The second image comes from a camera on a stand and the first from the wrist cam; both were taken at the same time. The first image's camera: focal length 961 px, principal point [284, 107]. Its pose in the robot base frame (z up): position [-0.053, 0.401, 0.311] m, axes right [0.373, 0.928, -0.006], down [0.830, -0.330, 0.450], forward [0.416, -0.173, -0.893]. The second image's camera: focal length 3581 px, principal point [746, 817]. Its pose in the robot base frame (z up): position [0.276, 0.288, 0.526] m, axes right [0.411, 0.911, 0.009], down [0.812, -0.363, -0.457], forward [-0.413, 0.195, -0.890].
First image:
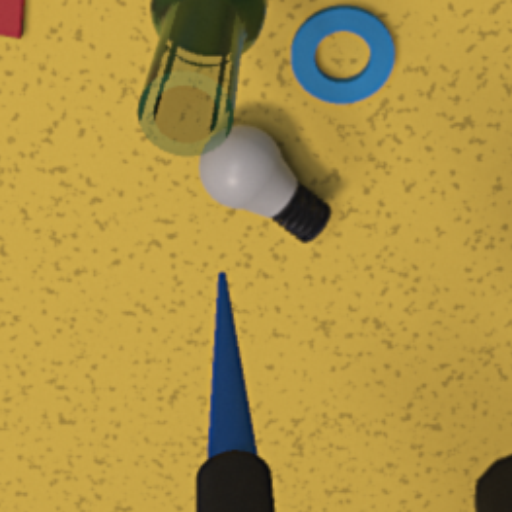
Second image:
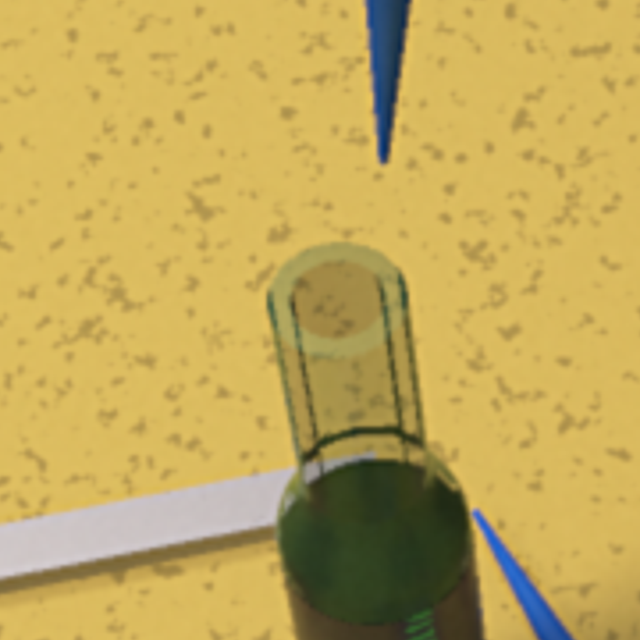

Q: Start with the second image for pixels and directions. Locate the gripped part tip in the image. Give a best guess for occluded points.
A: [383, 160]

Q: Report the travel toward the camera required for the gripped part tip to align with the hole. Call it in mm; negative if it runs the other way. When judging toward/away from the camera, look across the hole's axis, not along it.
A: -9.0

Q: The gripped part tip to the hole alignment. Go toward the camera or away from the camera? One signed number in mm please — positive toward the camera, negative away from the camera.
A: -9.0

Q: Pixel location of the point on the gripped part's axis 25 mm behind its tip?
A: [387, 19]

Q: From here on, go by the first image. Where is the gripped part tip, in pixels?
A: [222, 274]

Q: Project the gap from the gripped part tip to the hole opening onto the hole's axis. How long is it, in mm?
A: 38.1 mm

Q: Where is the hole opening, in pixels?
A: [185, 114]

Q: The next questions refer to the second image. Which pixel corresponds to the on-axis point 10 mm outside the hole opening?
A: [330, 252]

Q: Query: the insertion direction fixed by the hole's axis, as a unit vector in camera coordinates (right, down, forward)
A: [-0.01, 0.46, 0.89]

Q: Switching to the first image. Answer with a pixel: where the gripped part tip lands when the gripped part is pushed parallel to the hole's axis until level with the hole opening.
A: [235, 152]

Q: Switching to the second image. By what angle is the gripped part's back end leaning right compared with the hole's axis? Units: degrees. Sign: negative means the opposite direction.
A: 6

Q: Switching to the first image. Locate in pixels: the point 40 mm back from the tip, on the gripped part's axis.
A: [234, 483]

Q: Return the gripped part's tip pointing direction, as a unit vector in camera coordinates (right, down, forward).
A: [-0.09, -0.45, 0.89]

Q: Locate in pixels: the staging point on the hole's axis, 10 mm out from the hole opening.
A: [180, 140]

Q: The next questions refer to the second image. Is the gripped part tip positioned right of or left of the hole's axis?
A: right

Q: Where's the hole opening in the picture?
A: [337, 299]

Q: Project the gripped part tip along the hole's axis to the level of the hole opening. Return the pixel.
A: [408, 349]
